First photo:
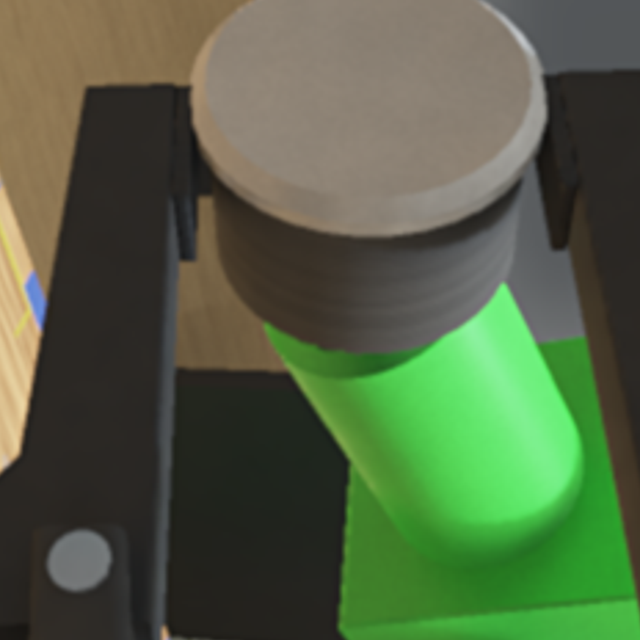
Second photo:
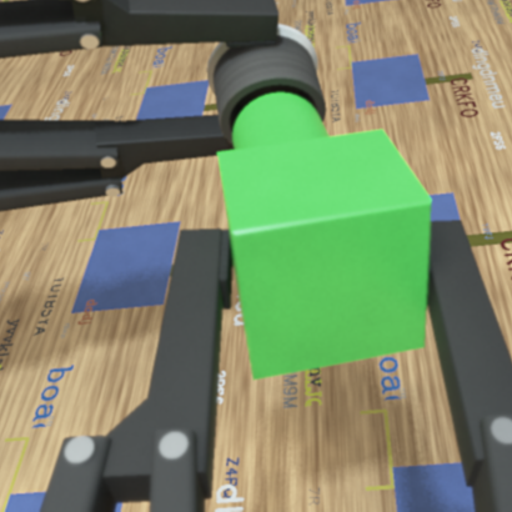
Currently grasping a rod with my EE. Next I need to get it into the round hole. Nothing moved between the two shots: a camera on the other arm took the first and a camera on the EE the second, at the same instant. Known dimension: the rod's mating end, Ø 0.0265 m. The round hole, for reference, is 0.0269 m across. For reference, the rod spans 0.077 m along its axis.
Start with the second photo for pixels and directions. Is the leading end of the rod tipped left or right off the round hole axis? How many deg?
3 degrees left
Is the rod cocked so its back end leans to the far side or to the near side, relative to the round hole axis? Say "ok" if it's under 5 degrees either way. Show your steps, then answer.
If it were straight, the rod would be seen about 47° from end-on
It's seen about 27° from end-on
Its back end leans 47 - 27 = 20° to the near side, so its leading end points to the far side
Answer: near side
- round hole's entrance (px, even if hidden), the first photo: [364, 231]
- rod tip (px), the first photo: [363, 267]
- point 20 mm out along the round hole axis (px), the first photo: [362, 341]
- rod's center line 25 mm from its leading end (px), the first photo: [435, 389]
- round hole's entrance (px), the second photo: [273, 118]
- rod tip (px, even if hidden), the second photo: [277, 132]
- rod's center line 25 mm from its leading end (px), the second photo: [291, 172]
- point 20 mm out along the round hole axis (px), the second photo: [284, 168]
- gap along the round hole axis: 6.1 mm
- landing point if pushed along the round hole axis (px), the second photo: [273, 118]
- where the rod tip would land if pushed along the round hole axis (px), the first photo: [364, 231]
